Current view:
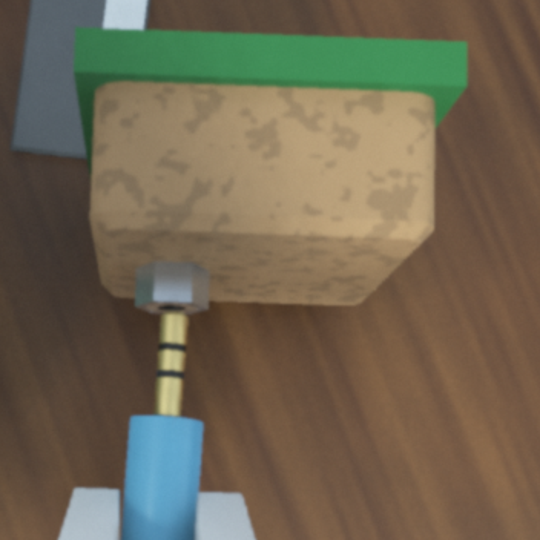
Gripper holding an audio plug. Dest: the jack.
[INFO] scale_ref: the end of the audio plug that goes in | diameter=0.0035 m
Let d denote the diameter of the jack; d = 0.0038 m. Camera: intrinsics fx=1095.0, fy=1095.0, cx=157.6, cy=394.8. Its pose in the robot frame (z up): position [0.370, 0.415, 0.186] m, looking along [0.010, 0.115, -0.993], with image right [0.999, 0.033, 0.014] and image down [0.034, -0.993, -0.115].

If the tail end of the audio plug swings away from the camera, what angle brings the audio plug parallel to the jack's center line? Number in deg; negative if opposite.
+1.0
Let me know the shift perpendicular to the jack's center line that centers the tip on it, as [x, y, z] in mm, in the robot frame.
[-0.4, 0.0, -3.1]
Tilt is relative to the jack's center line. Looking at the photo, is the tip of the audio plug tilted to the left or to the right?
To the right.
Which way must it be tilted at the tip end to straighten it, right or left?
left
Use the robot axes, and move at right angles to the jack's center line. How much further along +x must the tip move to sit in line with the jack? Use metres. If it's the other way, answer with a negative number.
-0.0004
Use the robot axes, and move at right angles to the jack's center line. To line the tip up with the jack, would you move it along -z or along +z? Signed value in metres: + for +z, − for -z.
-0.0031
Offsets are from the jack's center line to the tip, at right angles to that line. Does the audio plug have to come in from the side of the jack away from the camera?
No
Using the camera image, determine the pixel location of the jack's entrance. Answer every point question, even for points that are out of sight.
[171, 307]
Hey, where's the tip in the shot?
[174, 313]
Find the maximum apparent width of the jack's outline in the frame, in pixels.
29
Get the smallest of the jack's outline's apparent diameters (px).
6
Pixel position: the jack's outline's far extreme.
[171, 310]
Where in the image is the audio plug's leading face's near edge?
[175, 311]
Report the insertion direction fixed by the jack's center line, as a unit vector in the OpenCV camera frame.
[0.03, -0.99, 0.12]
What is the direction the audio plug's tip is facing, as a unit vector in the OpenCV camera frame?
[0.08, -0.99, 0.13]
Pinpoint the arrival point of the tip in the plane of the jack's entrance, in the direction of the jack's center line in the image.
[175, 303]
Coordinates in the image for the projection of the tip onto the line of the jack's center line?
[171, 317]
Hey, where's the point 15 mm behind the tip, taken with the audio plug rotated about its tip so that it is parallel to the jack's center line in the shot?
[171, 428]
